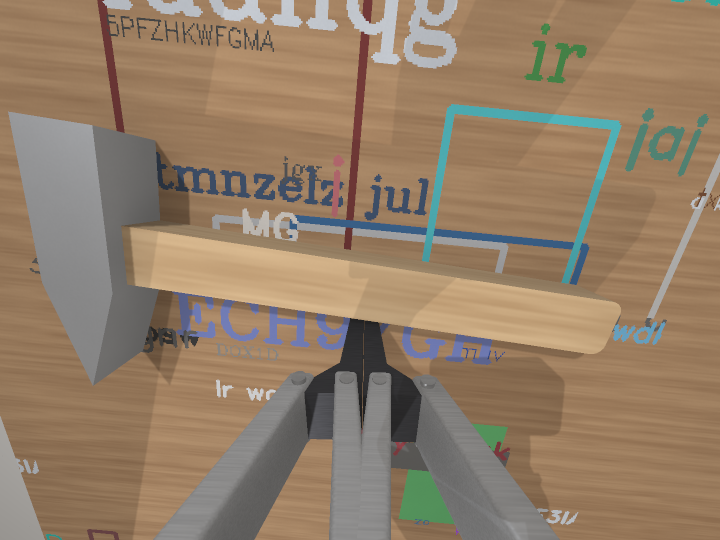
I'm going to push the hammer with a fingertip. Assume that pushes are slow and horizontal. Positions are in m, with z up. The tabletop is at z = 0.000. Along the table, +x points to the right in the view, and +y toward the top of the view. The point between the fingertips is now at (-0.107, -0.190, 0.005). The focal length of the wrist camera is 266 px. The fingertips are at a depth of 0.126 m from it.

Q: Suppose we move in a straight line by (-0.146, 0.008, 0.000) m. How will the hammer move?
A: It slides, and turns clockwise by about 40° (seen from above).

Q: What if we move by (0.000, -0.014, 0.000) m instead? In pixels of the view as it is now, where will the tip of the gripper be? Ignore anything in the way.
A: (363, 361)
